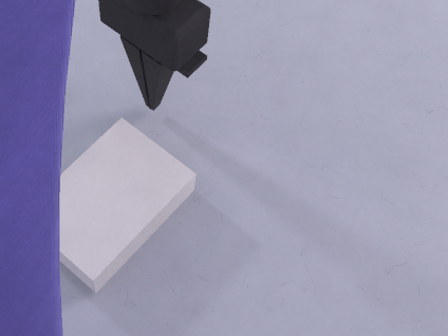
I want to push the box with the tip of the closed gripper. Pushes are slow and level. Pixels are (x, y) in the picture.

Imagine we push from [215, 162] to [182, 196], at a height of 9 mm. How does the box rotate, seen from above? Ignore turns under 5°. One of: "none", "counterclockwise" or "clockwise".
clockwise
